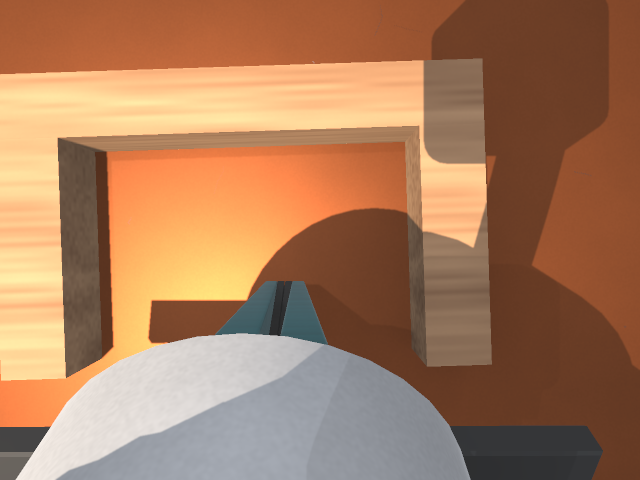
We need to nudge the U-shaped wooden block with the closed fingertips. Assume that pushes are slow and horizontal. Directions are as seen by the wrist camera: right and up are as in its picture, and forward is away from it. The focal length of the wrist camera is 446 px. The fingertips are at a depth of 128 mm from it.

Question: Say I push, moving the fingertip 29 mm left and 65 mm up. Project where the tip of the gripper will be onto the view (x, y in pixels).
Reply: (184, 58)

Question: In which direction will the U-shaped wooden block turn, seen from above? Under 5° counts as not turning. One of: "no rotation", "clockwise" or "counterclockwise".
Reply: no rotation

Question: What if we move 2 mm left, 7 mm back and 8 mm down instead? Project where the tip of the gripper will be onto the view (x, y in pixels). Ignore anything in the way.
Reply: (275, 318)
